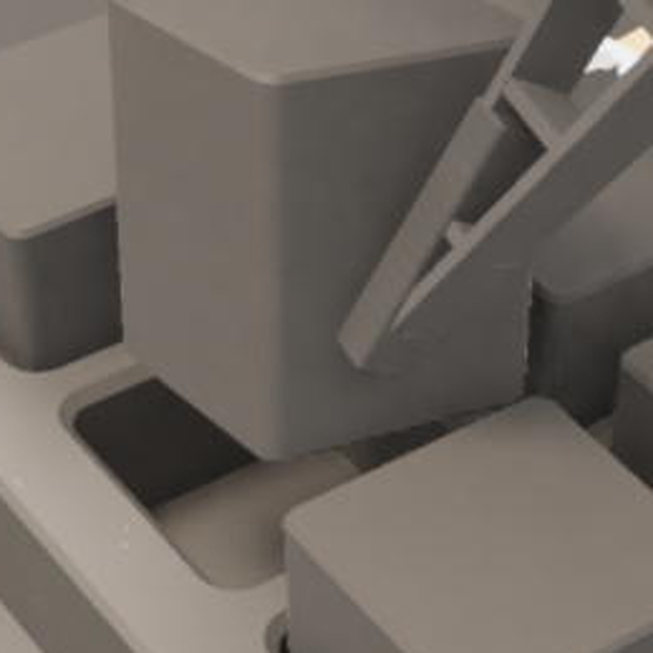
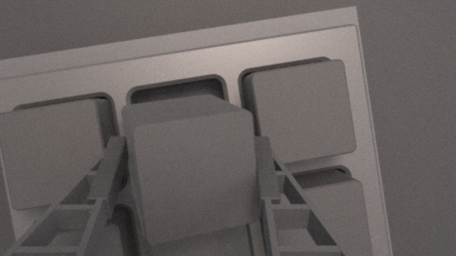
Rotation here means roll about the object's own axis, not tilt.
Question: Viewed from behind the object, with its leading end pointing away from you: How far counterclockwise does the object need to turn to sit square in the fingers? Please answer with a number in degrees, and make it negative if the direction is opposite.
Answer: -5
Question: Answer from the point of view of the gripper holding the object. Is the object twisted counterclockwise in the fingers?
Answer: Yes
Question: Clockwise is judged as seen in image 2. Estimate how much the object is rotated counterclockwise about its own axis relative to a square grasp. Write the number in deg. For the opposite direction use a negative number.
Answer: 5
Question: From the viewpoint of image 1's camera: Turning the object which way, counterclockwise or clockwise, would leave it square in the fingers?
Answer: Clockwise
